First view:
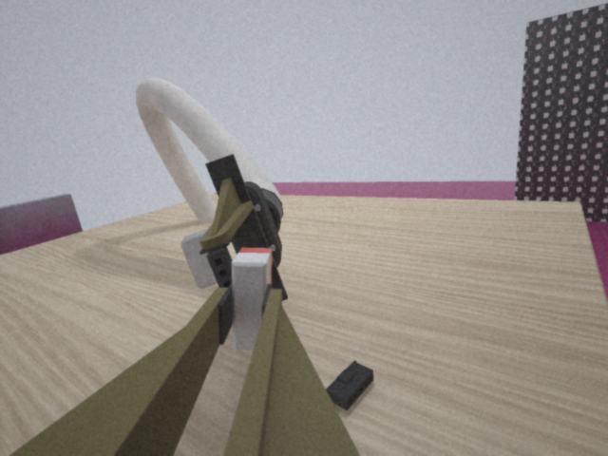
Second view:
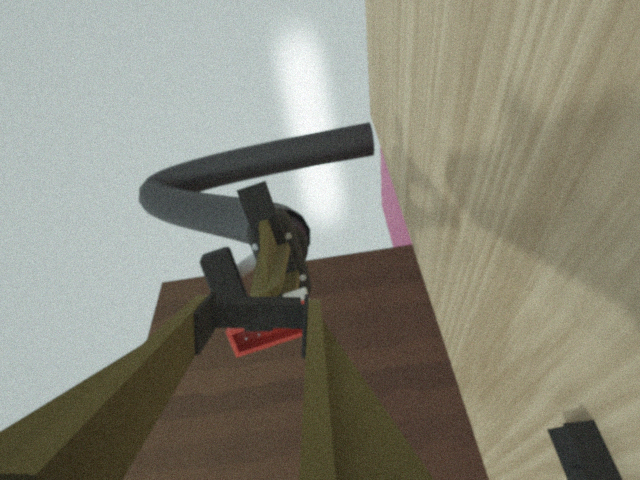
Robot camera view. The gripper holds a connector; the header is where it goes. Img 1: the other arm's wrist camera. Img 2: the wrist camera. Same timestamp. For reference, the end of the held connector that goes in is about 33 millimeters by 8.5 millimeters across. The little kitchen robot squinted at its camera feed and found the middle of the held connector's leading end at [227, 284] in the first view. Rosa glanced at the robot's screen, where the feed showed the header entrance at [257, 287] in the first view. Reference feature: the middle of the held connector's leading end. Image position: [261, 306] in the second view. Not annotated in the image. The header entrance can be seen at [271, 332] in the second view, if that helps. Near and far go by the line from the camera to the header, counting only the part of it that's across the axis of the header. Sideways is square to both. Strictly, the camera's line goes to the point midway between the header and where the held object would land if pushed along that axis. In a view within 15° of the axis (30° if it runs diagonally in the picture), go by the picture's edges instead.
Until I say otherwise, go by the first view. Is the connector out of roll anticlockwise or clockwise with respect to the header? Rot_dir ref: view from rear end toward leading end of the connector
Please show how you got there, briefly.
Across its leading end, its midline runs from [219, 288] to [236, 281]
Matched to the header, that would run from [218, 285] to [236, 284]
So it's rolled about 20° clockwise
Answer: Clockwise
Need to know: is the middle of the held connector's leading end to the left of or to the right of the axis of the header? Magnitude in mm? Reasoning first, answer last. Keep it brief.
Leading end at [227, 284], header at [257, 287]
Gap along the axis ≈ 4.4 mm
Pushed straight in, it lands at [225, 288]
Its miss has a component of 27.9 px to the left
Scale that way ≈ 2.15 px/mm
Offset = 27.9 / 2.15 = 13.0 mm
Answer: Left, 13.0 mm
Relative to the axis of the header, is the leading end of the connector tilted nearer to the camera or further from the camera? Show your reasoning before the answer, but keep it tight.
Leading end at [227, 284]
10 mm back along its center line: [228, 279]
If it were straight, that would be at [232, 277]
The difference has a component of 2.6 px further from the camera
At about 1.85 px/mm, that's 2.6 / 1.85 = 1.4 mm
Its rear end leans asin(1.4 / 10) = 8° that way, so its leading end points nearer to the camera
Answer: Nearer
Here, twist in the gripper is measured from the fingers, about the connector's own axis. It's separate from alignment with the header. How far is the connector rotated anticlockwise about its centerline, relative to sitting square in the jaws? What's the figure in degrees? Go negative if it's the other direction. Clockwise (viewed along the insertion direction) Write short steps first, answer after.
Across its leading end, its midline runs from [219, 288] to [236, 281]
Square in the fingers, that would run from [219, 288] to [236, 281]
So it's rolled about 0°
Answer: 0
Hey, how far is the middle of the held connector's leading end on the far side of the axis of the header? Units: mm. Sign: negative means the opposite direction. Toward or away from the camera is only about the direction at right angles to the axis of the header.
7.0
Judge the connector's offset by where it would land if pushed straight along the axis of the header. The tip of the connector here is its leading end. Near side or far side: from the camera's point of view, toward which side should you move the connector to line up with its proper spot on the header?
Near side
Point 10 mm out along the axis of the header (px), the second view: [270, 343]
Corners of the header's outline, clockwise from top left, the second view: [231, 334], [304, 311], [310, 329], [239, 352]
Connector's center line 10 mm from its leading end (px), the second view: [259, 312]
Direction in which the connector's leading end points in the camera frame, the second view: [-0.08, -0.04, 1.00]
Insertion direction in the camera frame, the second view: [-0.06, -0.22, 0.97]
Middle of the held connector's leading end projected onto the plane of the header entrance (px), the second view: [262, 302]
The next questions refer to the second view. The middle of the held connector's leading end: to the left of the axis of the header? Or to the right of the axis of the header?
Left
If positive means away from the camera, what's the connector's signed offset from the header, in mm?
-13.3 mm
